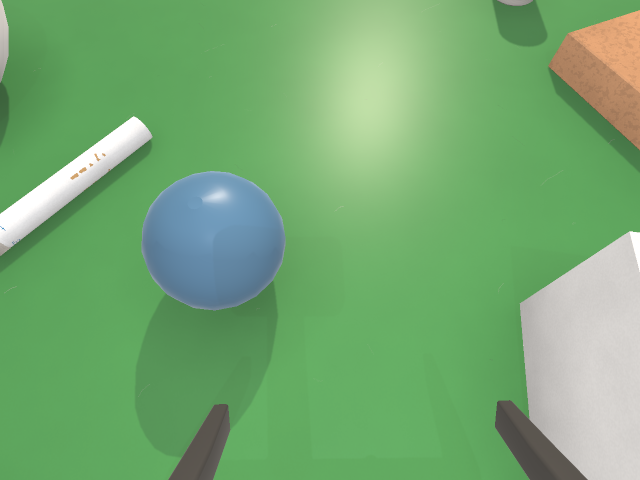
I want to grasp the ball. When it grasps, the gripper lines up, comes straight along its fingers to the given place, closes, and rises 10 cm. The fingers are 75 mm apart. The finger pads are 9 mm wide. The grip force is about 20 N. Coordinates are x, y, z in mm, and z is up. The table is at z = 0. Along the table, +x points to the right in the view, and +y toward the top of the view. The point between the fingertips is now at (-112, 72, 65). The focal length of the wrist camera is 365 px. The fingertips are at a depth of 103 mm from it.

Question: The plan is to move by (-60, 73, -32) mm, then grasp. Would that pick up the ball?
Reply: Yes.

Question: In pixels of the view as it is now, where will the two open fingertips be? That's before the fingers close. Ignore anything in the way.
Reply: (132, 241) and (296, 239)
